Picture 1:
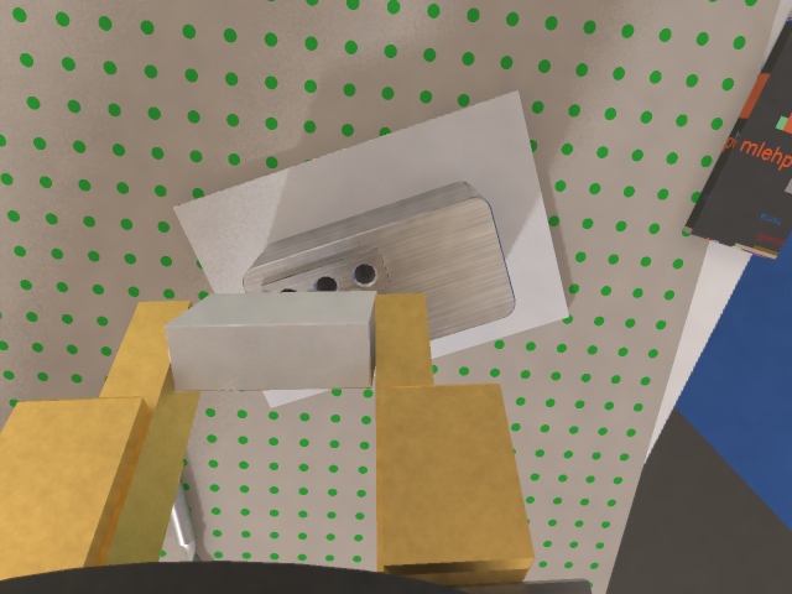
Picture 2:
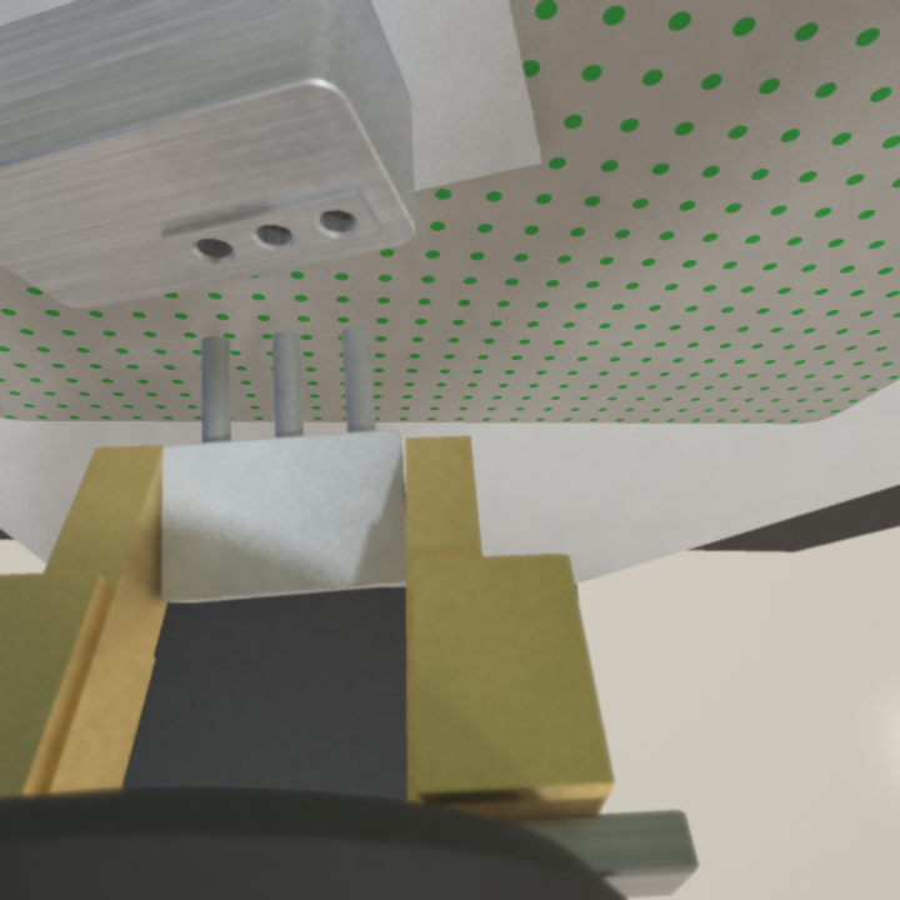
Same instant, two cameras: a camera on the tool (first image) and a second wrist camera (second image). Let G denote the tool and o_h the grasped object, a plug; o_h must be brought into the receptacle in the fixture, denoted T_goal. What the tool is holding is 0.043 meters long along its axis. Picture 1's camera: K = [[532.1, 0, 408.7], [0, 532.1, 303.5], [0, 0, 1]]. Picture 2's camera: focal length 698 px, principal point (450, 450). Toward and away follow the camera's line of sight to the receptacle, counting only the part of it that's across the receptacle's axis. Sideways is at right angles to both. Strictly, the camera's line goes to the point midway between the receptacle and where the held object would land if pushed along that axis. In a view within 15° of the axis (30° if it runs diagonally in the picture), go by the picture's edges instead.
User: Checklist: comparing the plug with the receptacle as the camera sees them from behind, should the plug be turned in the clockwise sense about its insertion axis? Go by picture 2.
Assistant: No
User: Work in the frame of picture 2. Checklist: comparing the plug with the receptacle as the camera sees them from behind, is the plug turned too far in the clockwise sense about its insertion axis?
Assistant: Yes
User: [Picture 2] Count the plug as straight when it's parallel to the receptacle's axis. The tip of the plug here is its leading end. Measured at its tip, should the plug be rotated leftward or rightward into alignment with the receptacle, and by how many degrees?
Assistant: Rightward, 4°
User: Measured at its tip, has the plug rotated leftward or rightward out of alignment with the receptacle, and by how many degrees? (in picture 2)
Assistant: Leftward, 4°
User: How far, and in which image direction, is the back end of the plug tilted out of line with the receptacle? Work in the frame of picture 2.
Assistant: 4° to the right
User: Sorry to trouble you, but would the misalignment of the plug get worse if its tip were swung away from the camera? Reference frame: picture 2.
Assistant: No
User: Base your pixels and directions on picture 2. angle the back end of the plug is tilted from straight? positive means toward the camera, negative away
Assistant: -5°
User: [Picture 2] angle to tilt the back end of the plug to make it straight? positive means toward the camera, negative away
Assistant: +5°
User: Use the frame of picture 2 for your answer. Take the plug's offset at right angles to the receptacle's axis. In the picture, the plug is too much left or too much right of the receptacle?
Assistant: Too much right
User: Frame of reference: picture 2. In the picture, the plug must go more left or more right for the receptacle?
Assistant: More left
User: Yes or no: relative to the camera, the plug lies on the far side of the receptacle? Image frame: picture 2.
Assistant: Yes
